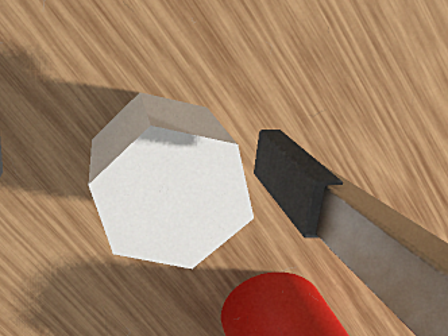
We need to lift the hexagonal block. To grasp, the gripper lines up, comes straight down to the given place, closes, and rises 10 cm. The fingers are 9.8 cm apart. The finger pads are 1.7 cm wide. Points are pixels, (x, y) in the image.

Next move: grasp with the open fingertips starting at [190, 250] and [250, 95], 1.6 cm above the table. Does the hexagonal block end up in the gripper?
No.
